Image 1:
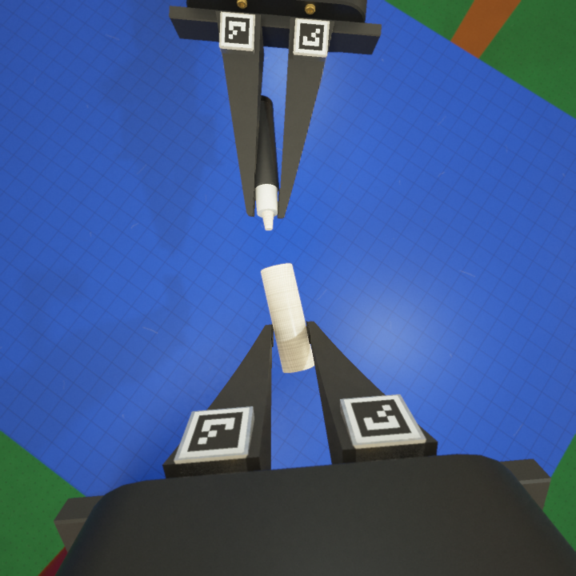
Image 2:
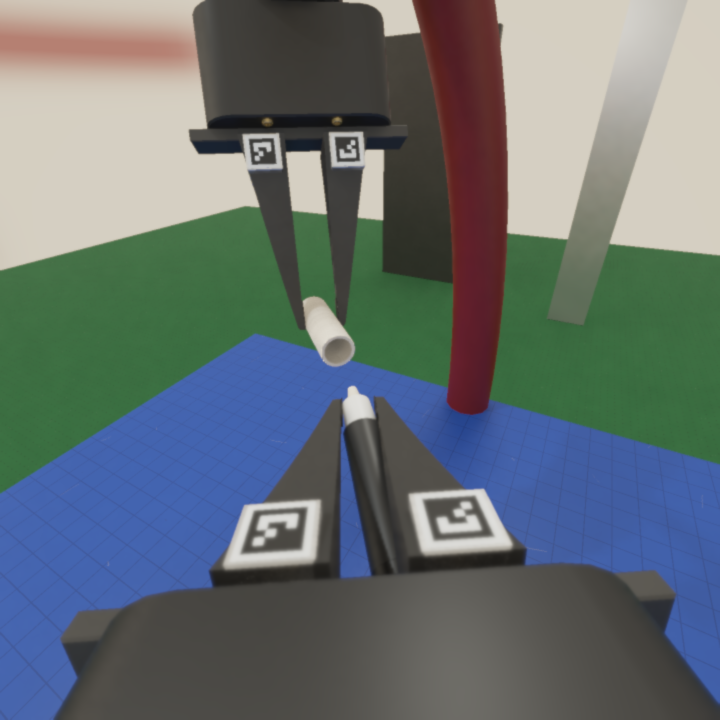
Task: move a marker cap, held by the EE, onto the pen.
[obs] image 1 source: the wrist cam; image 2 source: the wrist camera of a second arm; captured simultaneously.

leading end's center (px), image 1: (276, 267)
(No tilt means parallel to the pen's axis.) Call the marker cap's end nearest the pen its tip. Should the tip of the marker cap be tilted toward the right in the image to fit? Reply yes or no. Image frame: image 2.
no
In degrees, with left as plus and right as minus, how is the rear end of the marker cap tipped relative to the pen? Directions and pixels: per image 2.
+9°
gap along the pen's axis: 24.2 mm
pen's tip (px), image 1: (268, 229)
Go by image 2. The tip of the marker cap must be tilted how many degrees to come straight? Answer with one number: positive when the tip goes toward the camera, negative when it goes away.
-6°
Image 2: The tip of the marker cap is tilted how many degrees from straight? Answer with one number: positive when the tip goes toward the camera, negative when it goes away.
+6°
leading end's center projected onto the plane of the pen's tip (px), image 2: (345, 383)
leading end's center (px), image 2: (338, 351)
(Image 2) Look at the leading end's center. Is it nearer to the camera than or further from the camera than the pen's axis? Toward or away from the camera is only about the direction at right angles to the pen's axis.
nearer
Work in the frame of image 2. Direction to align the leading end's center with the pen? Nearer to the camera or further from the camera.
further
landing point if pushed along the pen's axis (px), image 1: (273, 226)
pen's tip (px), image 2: (352, 389)
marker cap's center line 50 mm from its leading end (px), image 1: (296, 358)
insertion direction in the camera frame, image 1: [-0.08, -0.97, 0.21]
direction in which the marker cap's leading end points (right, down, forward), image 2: [0.33, 0.47, -0.82]
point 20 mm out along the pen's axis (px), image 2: (345, 362)
